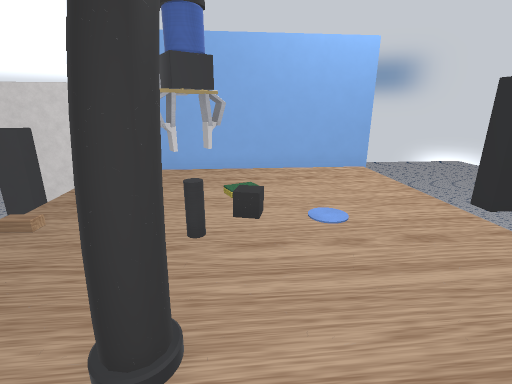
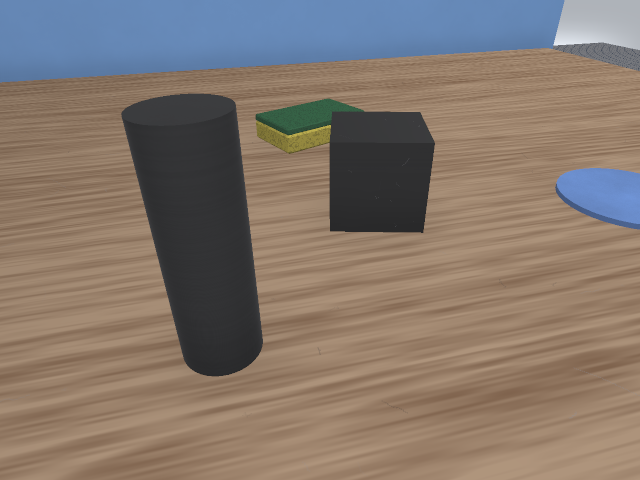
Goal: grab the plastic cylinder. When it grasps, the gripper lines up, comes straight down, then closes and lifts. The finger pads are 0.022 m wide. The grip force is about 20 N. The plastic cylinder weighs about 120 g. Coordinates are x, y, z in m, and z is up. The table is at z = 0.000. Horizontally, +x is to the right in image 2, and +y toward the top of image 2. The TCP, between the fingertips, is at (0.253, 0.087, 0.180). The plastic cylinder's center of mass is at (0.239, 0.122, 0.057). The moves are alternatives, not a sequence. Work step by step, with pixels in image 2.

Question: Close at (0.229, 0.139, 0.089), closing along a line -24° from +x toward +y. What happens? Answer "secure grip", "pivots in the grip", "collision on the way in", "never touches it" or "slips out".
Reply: Open fingertips: (125, 149) and (235, 168)
Their height above the table: 0.089 m
Way in: a finger hits the plastic cylinder at (233, 109).
Answer: collision on the way in

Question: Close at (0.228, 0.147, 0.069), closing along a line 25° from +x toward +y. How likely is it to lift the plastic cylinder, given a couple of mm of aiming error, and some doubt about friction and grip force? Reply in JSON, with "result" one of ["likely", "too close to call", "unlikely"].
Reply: Open fingertips: (123, 206) and (249, 181)
Their height above the table: 0.069 m
Way in: clear.
The fingers overlap it by 0.045 m from their tips.
They meet a corner or a slope.
That's too steep for friction to hold.
Answer: {"result": "unlikely"}

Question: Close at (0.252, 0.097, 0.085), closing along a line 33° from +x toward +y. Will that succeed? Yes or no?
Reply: Open fingertips: (128, 243) and (288, 196)
Their height above the table: 0.085 m
Way in: clear.
The fingers overlap it by 0.029 m from their tips.
They meet a corner or a slope.
That's too steep for friction to hold.
Answer: No
